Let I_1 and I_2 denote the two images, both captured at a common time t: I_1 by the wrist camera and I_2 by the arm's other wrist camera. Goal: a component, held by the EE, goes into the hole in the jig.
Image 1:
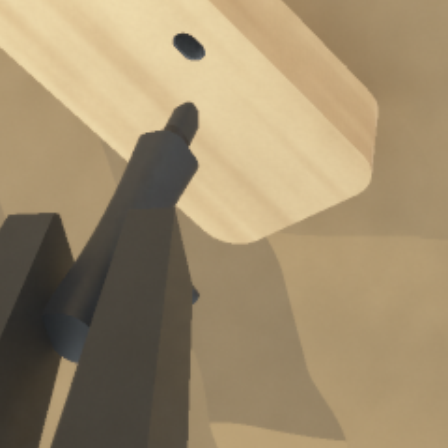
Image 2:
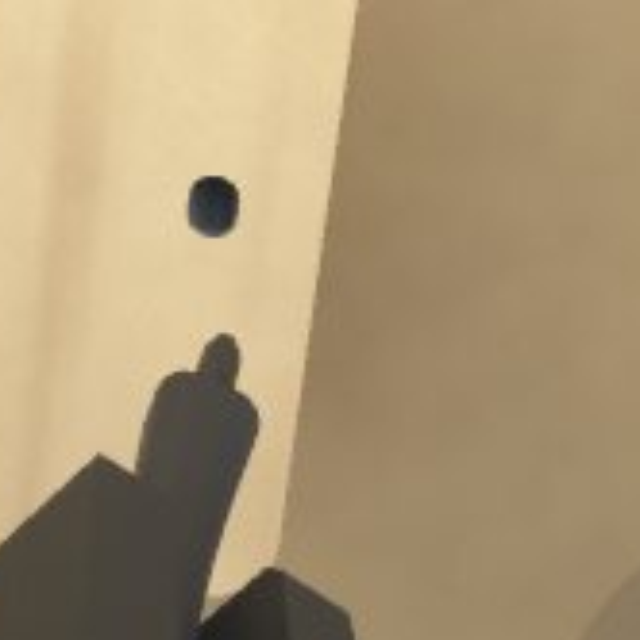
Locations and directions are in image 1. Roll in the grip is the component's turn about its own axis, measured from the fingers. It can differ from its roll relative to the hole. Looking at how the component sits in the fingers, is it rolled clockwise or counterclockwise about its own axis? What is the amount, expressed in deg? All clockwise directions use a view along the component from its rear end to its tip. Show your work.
Across its tip, its midline runs from x=187, y=101 to x=196, y=115
Square in the fingers, that would run from x=190, y=101 to x=193, y=115
So it's rolled about 23° counterclockwise
Final answer: counterclockwise, 23°
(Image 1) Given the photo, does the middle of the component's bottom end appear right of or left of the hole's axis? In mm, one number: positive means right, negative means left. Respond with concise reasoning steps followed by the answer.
Tip at x=191, y=108, hole at x=188, y=47
Gap along the axis ≈ 10.0 mm
Pushed straight in, it lands at x=211, y=53
Its miss has a component of 23.5 px right
Scale that way ≈ 7.37 px/mm
Offset = 23.5 / 7.37 = 3.2 mm
Final answer: 3.2
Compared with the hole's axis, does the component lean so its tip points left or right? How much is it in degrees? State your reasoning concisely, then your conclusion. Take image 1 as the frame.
Tip at x=191, y=108
20 mm back along its center line: x=118, y=249
If it were straight, that would be at x=140, y=250
The difference has a component of 20.9 px left
At about 9.51 px/mm, that's 20.9 / 9.51 = 2.2 mm
Its rear end leans asin(2.2 / 20) = 6° that way, so its tip points right
Final answer: right, 6°
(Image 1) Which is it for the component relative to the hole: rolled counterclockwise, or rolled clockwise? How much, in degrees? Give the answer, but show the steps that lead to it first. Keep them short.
Across its tip, its midline runs from x=187, y=101 to x=196, y=115
Matched to the hole, that would run from x=185, y=102 to x=197, y=114
So it's rolled about 12° clockwise
Final answer: clockwise, 12°
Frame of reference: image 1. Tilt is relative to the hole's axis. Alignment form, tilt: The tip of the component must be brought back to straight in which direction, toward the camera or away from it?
The tip must be brought back 4° away from the camera.
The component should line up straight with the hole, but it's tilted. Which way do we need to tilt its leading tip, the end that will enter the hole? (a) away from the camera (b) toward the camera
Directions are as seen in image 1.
a
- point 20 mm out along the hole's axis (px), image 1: x=141, y=165
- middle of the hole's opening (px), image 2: x=213, y=206
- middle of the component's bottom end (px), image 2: x=223, y=348
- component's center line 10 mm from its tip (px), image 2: x=190, y=462
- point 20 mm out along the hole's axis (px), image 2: x=180, y=434
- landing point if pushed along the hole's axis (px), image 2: x=236, y=241
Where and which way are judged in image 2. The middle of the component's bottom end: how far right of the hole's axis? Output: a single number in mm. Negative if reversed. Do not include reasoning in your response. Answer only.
1.9
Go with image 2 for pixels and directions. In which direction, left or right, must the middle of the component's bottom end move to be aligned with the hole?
left
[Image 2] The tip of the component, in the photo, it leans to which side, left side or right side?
right
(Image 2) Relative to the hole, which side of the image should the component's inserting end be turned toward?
Left
